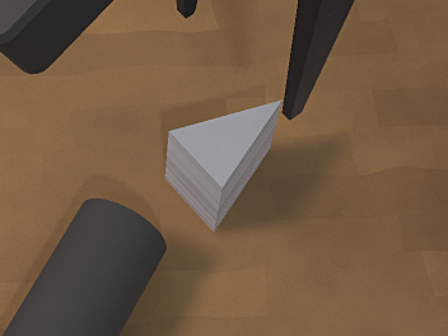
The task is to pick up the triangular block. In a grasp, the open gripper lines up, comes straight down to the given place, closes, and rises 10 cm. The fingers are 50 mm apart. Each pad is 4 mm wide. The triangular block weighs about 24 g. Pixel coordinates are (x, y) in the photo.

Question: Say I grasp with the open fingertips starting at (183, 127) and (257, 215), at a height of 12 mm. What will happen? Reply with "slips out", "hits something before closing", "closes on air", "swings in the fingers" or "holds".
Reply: holds
